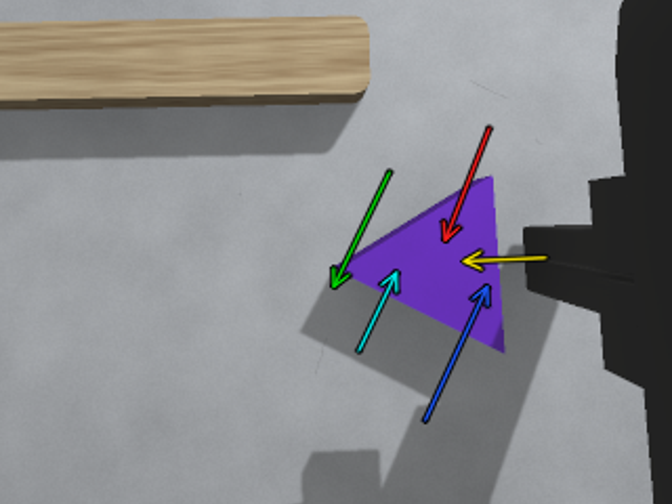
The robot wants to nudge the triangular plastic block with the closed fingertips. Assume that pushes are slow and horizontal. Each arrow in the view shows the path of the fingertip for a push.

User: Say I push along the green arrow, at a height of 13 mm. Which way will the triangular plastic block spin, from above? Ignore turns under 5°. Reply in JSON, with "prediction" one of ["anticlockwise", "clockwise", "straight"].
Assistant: {"prediction": "anticlockwise"}
